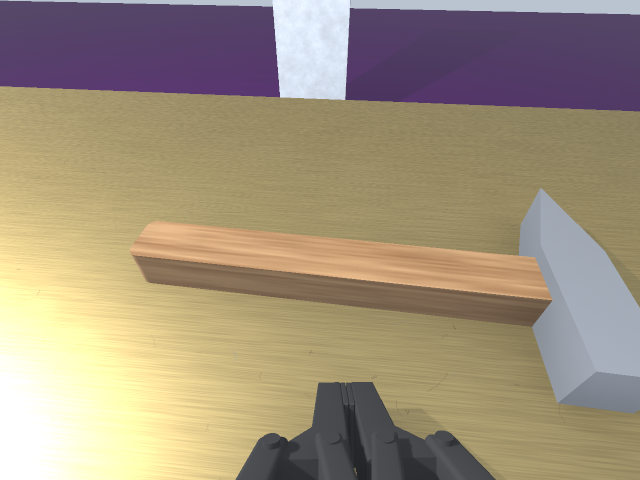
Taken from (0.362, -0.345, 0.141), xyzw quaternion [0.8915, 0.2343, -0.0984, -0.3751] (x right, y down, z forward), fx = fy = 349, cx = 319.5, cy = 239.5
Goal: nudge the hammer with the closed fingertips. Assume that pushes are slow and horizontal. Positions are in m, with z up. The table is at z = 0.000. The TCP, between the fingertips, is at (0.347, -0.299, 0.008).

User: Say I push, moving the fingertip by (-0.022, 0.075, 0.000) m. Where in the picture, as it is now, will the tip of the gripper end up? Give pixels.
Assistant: (372, 256)

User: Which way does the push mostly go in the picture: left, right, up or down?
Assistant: up

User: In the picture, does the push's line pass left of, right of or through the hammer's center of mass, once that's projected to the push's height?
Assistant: Left of it

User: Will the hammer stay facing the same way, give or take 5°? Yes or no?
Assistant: No

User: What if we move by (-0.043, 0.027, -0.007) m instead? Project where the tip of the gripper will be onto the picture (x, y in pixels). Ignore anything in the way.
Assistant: (288, 317)

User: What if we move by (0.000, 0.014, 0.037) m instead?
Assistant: (371, 326)
